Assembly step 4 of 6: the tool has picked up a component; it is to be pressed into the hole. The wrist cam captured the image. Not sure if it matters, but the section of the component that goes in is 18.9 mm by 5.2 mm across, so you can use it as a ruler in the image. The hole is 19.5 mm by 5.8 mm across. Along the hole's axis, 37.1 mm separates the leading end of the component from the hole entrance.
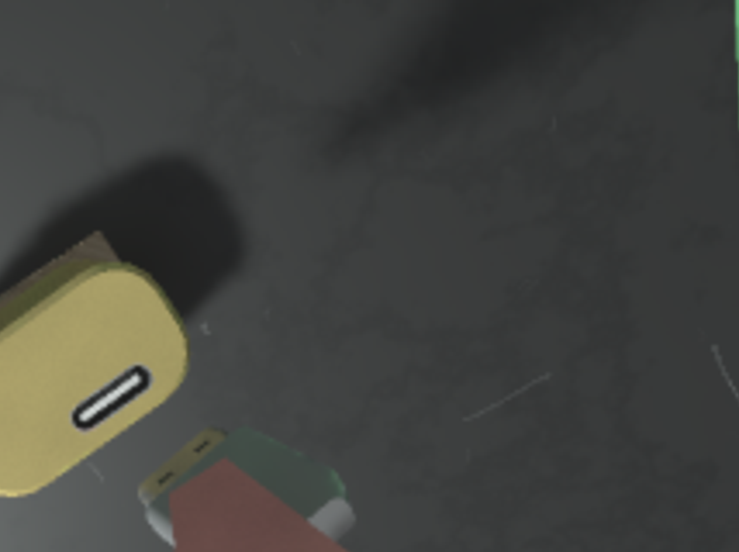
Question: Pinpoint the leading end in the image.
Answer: (180, 465)
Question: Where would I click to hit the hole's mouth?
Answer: (111, 398)
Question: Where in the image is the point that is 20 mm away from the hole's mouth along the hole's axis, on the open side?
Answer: (138, 416)
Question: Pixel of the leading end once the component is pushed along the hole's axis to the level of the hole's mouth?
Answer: (123, 422)
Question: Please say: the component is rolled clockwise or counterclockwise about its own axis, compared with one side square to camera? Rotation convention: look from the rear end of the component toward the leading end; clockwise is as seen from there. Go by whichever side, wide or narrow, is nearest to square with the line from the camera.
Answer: Clockwise
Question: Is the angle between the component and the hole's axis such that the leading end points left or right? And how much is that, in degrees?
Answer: Unclear from this view: somewhere between 23 degrees left and 7 degrees right. A closer look or another angle would help.
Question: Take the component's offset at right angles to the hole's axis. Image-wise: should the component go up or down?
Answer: Up
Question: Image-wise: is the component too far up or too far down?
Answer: Too far down
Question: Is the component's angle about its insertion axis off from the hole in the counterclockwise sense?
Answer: Yes.
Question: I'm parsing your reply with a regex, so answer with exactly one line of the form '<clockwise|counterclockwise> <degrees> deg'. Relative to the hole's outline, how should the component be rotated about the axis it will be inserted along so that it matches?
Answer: clockwise 4 deg
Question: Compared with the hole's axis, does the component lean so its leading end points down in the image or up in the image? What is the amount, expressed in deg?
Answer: Can't tell exactly from this view: somewhere between 28 degrees up and 2 degrees down. A closer look or another angle would help.
